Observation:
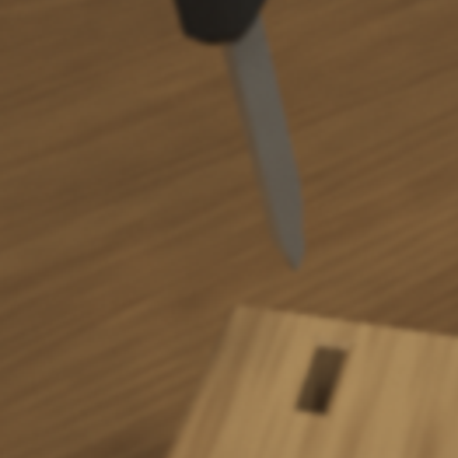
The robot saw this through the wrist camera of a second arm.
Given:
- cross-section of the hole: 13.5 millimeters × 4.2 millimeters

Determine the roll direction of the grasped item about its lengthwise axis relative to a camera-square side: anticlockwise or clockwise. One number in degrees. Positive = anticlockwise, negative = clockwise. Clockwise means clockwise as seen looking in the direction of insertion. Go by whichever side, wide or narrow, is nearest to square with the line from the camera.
-22

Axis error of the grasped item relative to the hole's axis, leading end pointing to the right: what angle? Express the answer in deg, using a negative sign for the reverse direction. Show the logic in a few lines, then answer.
Leading end at x=298, y=262
30 mm back along its center line: x=249, y=61
If it were straight, that would be at x=301, y=51
The difference has a component of 51.5 px to the left
At about 9.0 px/mm, that's 51.5 / 9.0 = 5.7 mm
Its back end leans asin(5.7 / 30) = 11° that way, so its leading end points to the right
Answer: 11
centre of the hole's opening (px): x=320, y=374
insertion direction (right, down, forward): [0.13, 0.74, 0.65]
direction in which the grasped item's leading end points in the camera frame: [0.32, 0.71, 0.62]
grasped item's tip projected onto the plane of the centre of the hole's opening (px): x=297, y=363
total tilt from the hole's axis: 11 deg
